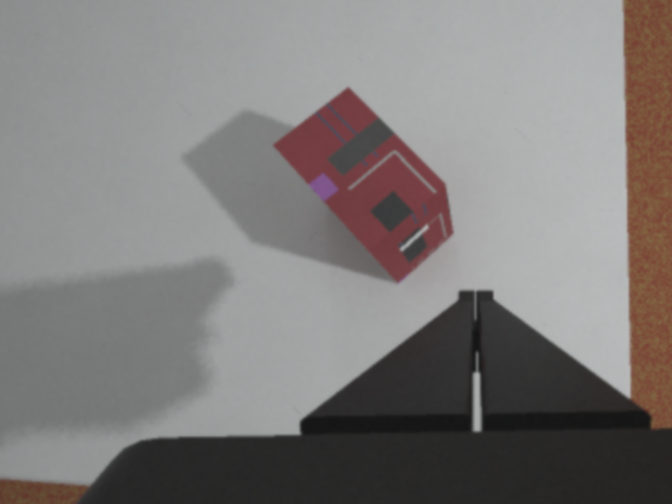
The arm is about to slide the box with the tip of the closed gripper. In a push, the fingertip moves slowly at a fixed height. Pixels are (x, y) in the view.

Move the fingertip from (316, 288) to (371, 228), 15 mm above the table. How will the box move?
It slides along with almost no turn.
